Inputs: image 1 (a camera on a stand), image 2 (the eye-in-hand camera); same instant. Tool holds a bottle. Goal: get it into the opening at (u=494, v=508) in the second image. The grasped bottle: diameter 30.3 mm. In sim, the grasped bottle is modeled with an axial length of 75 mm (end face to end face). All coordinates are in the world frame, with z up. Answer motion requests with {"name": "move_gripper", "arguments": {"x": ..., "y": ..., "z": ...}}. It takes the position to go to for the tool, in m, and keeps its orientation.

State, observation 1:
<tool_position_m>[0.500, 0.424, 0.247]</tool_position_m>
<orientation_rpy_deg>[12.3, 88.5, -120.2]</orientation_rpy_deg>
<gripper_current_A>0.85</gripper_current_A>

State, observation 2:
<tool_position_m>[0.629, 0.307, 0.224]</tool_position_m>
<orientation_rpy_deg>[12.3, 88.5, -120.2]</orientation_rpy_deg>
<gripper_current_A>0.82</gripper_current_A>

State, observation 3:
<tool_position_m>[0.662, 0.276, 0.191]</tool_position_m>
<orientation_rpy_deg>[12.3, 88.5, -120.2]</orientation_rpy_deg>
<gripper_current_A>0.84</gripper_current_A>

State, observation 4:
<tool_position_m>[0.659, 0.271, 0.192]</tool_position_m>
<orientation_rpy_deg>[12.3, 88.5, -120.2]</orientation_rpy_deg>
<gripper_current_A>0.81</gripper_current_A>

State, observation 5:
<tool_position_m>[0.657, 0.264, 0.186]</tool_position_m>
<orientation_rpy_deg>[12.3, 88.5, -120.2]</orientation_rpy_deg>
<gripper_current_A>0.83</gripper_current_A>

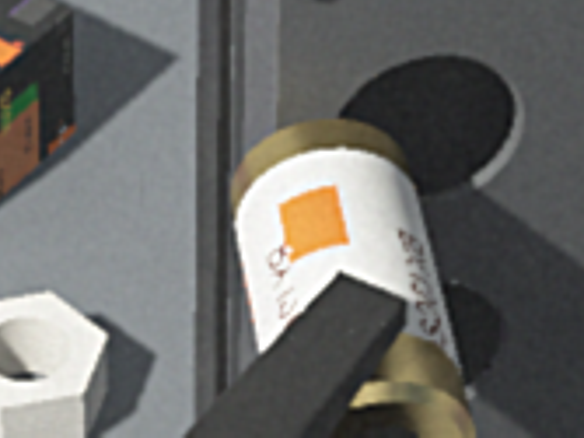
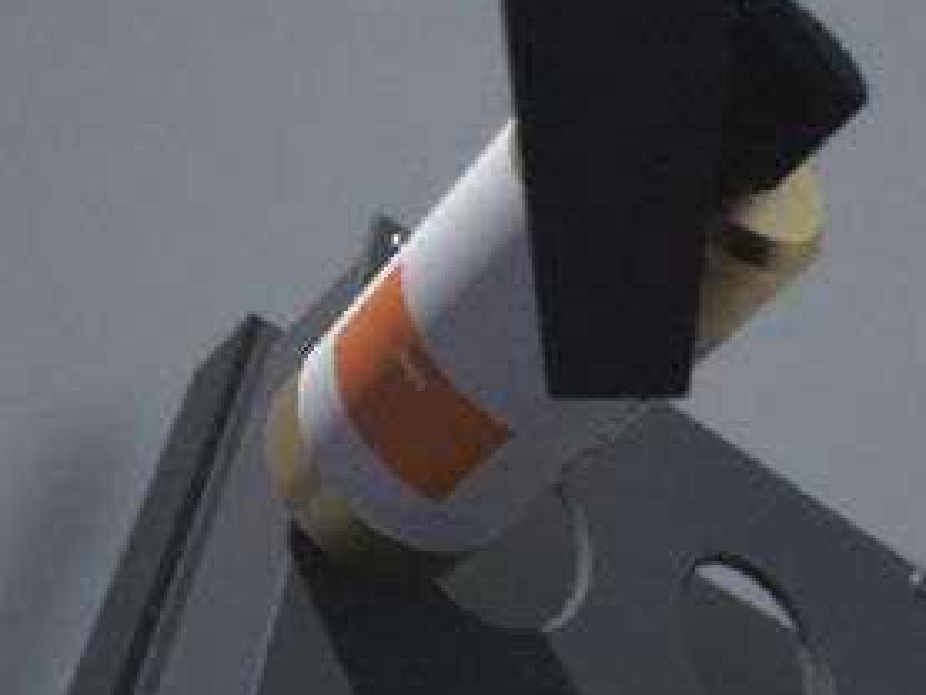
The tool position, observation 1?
[0.500, 0.424, 0.247]
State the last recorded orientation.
[12.3, 88.5, -120.2]
